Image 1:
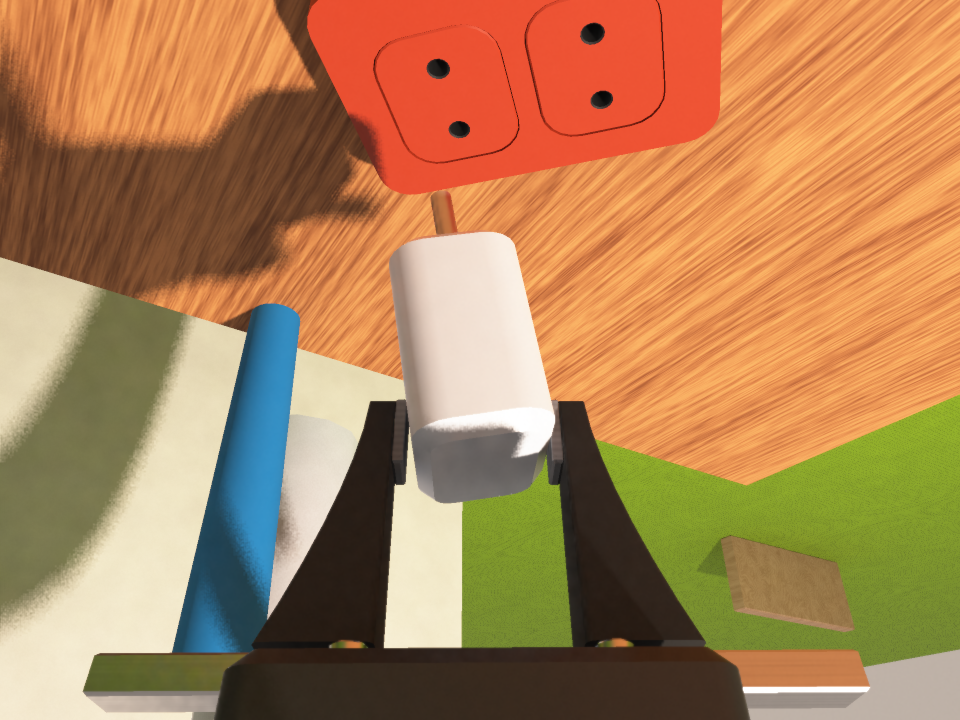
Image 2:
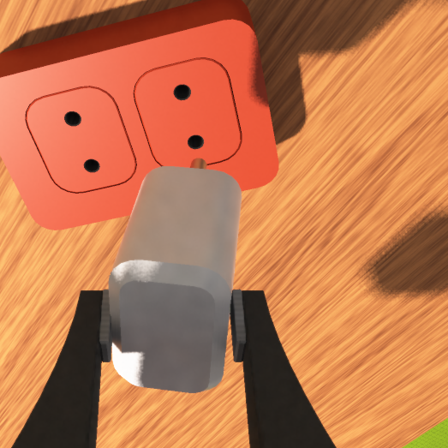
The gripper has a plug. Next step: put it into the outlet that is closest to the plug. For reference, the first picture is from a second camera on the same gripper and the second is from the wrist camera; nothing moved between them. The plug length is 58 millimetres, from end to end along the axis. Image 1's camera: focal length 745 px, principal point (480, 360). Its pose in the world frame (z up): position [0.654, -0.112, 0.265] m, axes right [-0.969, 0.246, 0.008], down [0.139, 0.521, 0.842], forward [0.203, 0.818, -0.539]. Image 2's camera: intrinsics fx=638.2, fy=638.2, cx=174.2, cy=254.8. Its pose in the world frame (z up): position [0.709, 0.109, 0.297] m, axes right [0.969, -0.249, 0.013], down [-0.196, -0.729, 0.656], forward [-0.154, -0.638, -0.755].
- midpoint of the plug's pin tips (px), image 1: (441, 225)
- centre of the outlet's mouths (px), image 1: (449, 100)
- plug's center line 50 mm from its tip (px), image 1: (477, 430)
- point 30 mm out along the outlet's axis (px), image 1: (447, 185)
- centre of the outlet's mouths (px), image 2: (189, 117)
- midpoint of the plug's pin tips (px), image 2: (197, 193)
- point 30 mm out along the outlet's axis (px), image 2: (192, 168)
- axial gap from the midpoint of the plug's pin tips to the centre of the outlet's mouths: 42.6 mm
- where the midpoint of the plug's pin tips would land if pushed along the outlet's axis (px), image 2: (192, 118)
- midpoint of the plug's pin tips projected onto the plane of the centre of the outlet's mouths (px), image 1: (444, 99)
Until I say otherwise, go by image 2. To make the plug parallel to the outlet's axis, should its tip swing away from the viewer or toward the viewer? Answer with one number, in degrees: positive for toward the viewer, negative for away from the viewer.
4
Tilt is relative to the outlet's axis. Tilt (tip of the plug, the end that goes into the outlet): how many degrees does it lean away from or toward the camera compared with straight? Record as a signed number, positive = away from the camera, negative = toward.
4°
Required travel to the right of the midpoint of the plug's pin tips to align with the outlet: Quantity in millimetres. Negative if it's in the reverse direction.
-1.1
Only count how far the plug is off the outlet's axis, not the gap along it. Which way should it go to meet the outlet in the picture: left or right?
Left
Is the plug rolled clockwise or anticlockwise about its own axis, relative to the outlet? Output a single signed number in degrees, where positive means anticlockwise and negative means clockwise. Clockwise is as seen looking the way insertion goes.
-15
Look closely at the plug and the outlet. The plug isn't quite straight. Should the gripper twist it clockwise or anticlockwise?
anticlockwise
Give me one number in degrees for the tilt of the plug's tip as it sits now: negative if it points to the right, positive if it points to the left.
-9°
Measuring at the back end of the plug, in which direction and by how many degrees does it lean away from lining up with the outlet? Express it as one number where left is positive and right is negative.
+9°
